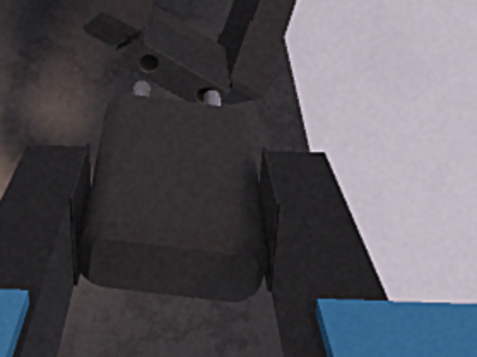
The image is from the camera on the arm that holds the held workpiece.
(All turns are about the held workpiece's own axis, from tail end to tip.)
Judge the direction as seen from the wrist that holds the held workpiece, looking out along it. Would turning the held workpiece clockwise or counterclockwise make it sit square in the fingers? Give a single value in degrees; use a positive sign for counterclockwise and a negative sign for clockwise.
7

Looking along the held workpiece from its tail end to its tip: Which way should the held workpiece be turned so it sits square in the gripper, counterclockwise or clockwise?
Counterclockwise

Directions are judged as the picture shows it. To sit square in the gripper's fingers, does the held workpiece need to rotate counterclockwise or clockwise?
Counterclockwise
